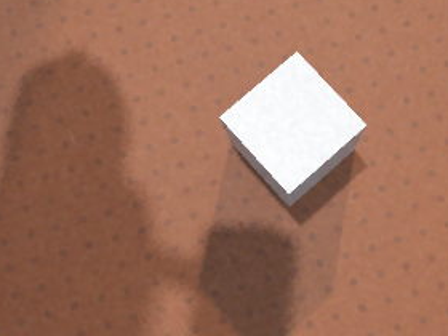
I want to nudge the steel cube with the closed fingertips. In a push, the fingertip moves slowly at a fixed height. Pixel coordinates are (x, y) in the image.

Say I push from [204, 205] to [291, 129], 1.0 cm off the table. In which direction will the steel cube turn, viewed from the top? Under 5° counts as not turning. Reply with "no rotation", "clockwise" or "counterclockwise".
clockwise
